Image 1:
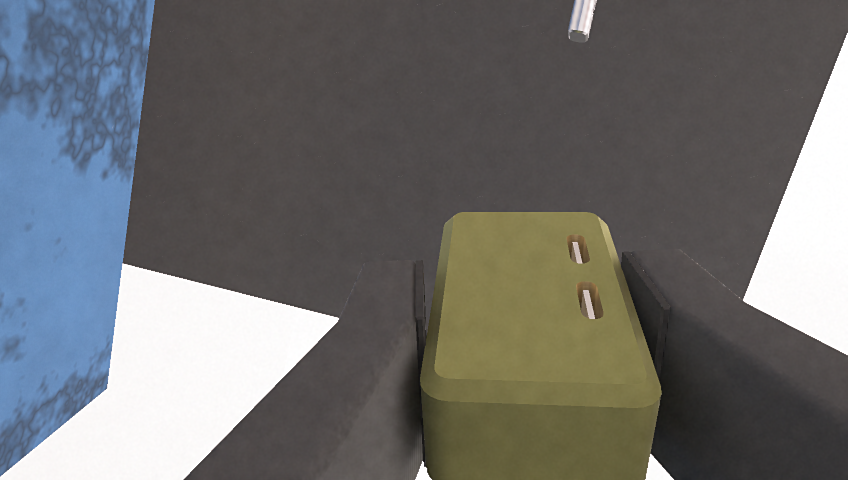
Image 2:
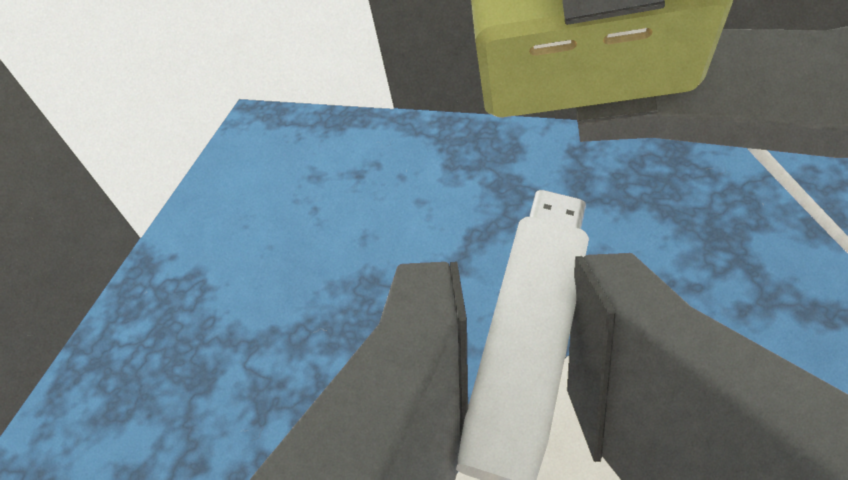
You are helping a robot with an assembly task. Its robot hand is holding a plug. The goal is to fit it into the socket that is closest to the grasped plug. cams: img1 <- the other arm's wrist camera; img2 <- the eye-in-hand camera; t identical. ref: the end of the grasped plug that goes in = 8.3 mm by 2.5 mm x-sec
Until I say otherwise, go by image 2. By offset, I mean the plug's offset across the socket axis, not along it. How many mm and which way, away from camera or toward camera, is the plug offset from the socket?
2 mm away from the camera.

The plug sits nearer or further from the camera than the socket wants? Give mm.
Further, 2 mm.

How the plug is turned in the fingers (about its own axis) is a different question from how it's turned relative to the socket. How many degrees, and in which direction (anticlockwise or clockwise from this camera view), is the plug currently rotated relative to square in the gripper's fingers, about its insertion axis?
2°, clockwise
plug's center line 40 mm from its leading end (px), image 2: (504, 433)
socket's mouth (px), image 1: (577, 248)
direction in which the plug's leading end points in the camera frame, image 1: [-0.18, 0.96, 0.21]
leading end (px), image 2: (560, 198)

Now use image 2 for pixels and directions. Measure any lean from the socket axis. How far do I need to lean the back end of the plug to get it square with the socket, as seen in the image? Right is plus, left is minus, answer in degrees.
17°

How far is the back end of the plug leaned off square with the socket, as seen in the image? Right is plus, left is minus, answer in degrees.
-17°
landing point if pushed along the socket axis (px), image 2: (538, 56)
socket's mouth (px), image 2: (552, 47)
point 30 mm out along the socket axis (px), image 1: (595, 39)

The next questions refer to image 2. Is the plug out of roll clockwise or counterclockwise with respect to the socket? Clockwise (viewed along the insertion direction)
clockwise

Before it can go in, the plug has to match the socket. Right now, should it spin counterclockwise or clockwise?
counterclockwise
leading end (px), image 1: (577, 37)
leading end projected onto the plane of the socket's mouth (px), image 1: (563, 239)

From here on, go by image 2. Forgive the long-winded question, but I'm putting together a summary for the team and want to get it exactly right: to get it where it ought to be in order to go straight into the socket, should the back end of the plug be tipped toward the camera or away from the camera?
Away

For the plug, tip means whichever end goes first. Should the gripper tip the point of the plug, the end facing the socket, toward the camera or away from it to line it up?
Toward the camera

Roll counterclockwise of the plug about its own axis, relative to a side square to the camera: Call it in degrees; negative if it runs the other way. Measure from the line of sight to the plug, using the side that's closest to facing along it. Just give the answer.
-3
